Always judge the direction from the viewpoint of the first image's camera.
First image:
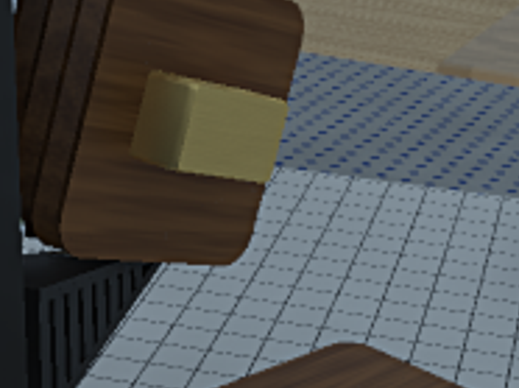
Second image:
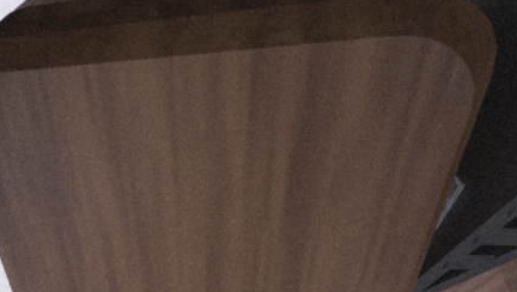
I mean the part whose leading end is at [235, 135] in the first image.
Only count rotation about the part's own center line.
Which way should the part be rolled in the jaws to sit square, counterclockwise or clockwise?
counterclockwise
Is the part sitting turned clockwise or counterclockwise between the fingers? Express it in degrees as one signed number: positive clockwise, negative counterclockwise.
+11
